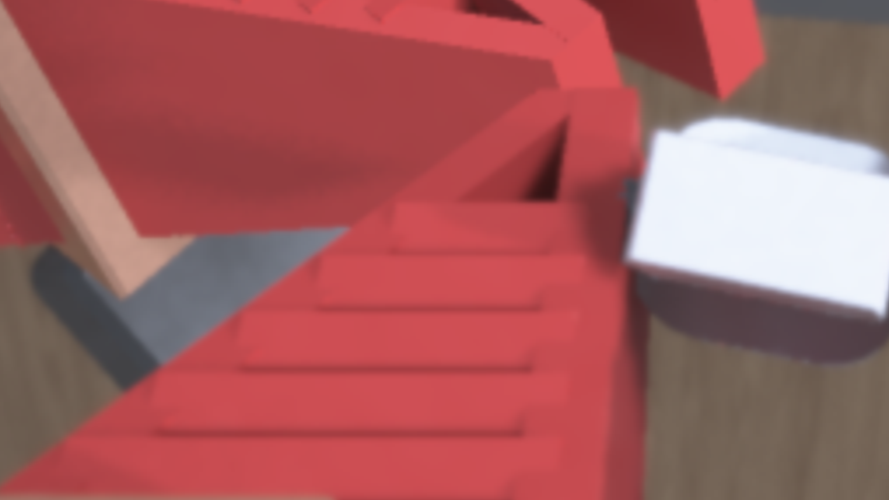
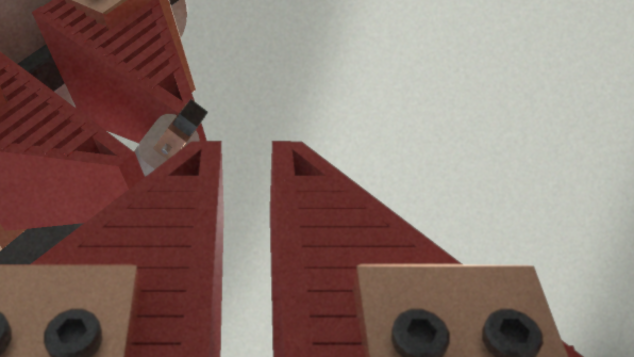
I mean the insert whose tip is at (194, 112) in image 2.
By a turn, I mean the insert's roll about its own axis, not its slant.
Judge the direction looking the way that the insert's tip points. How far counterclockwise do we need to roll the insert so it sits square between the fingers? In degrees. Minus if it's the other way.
12
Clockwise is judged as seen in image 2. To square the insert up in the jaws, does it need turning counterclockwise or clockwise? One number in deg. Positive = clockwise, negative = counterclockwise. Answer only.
12
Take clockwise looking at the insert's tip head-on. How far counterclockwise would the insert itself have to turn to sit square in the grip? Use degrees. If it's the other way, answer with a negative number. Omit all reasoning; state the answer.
-12
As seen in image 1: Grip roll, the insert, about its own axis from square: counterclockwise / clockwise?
Clockwise
